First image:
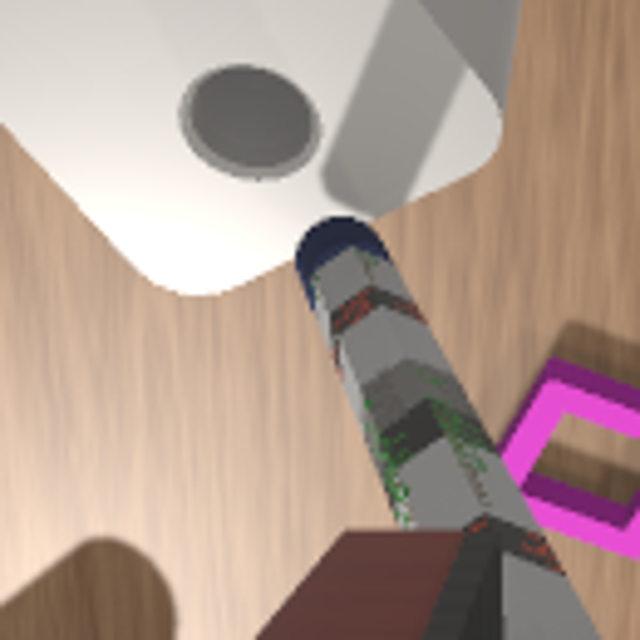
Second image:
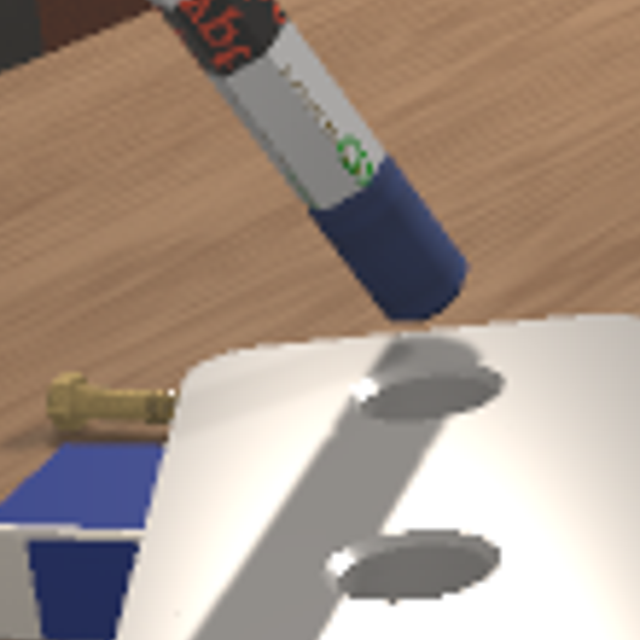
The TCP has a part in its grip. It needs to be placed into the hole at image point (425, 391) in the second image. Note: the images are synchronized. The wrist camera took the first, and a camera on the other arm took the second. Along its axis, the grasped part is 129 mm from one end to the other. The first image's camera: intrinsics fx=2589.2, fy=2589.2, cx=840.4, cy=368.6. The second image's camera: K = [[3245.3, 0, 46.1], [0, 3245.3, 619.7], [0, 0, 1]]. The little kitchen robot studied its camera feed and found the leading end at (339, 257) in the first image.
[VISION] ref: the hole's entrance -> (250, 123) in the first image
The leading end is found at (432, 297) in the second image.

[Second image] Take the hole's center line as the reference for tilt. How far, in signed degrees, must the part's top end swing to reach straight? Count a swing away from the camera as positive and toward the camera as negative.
+12.4°
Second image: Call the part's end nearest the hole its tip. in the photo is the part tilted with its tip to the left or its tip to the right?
right
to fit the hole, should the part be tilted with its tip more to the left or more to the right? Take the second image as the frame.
left
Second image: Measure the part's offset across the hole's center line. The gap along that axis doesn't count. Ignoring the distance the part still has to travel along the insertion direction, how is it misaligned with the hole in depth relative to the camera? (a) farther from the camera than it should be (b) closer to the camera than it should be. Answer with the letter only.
a
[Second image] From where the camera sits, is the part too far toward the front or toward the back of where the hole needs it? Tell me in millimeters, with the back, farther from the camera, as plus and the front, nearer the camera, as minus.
+13.6 mm
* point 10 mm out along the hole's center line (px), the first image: (230, 195)
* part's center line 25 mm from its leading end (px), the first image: (373, 328)
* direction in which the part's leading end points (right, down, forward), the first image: [-0.28, -0.26, 0.92]
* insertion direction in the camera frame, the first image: [-0.02, -0.64, 0.76]
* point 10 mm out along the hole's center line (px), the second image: (411, 264)
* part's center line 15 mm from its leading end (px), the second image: (328, 157)
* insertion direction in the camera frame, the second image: [0.15, 0.90, 0.41]
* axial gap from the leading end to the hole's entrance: 2.5 mm
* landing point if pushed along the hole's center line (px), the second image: (435, 327)
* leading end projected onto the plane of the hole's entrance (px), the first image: (343, 239)
